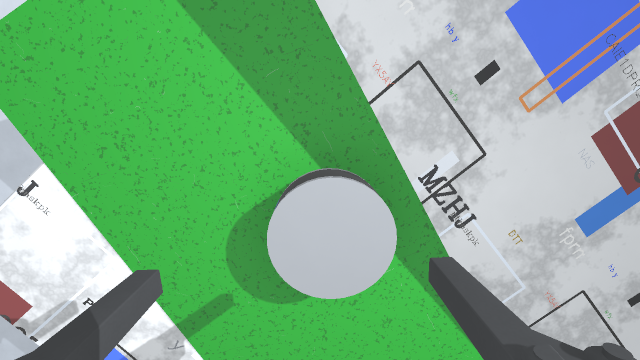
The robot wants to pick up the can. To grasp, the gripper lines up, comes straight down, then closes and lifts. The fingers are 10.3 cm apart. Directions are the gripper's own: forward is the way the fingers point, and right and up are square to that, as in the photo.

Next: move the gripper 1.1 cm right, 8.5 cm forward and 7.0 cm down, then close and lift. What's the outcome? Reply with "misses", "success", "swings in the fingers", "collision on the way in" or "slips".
misses

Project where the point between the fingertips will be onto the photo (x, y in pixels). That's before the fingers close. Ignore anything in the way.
[324, 297]

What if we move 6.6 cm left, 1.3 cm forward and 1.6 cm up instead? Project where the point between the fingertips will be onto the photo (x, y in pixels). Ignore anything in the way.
[136, 231]
